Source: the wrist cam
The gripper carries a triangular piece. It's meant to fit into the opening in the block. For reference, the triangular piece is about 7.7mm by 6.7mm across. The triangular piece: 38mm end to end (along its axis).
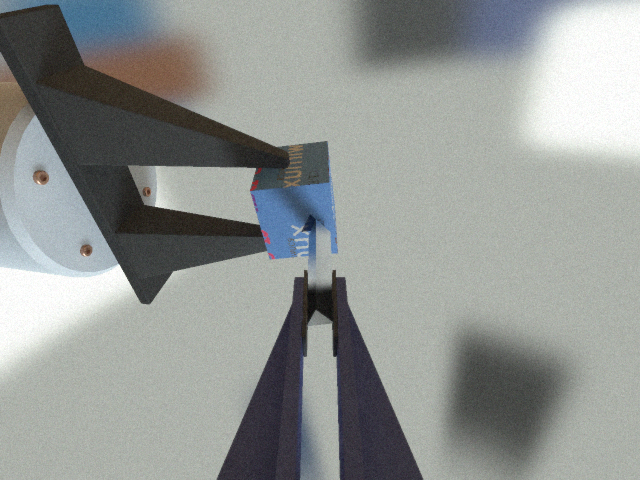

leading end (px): (318, 228)
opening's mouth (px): (312, 225)
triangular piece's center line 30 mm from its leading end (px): (318, 296)
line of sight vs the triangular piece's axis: 40 degrees
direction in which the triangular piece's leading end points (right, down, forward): [-0.01, -0.66, 0.75]
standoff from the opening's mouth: 2.2 mm
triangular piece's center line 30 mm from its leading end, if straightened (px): (318, 294)
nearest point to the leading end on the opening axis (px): (311, 229)
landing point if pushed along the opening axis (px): (318, 225)
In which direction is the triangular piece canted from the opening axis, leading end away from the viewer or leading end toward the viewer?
toward
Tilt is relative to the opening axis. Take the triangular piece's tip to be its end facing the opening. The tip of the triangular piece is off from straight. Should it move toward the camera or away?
away
